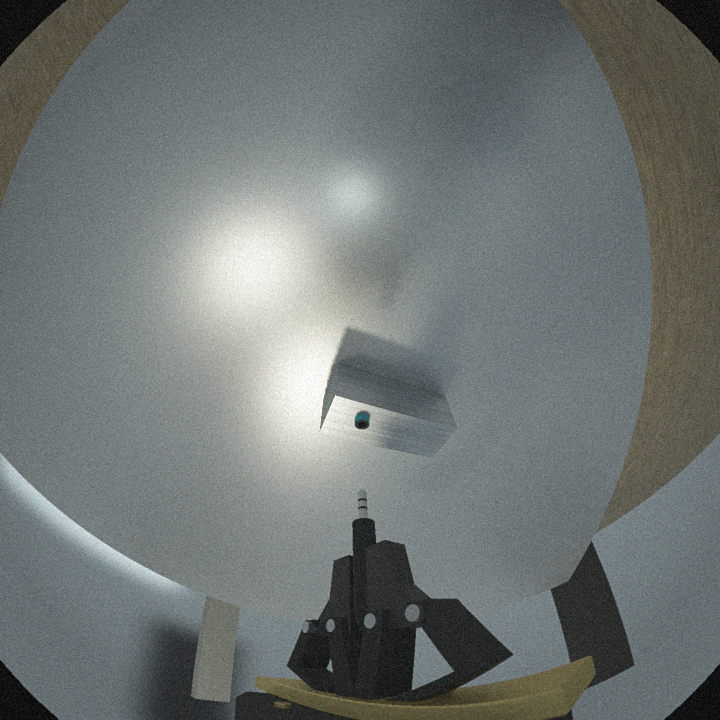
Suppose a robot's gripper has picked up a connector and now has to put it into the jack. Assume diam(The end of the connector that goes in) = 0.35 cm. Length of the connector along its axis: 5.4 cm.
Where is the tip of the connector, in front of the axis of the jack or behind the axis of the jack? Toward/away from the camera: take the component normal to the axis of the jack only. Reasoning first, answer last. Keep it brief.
Tip at (362, 491), jack at (362, 424)
Gap along the axis ≈ 34.1 mm
Pushed straight in, it lands at (359, 429)
Its miss has a component of 4.8 px away from the viewer
Scale that way ≈ 1.5 px/mm
Offset = 4.8 / 1.5 = 3.2 mm
Answer: Behind

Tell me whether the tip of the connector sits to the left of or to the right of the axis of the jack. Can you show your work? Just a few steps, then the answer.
Tip at (362, 491), jack at (362, 424)
Gap along the axis ≈ 34.1 mm
Pushed straight in, it lands at (359, 429)
Its miss has a component of 2.5 px to the left
Scale that way ≈ 2.16 px/mm
Offset = 2.5 / 2.16 = 1.2 mm
Answer: Left
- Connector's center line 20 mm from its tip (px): (364, 537)
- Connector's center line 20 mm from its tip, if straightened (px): (363, 537)
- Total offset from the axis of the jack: 3.4 mm
